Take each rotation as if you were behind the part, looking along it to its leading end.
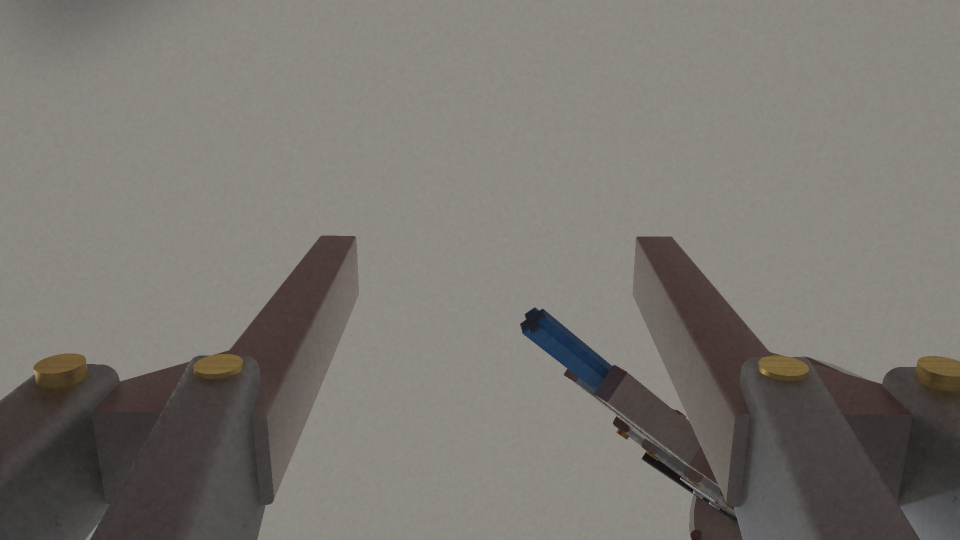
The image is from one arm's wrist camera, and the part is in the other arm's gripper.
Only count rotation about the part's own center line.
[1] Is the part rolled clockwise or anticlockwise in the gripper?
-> anticlockwise
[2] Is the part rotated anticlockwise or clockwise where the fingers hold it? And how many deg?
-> anticlockwise, 31.3 degrees
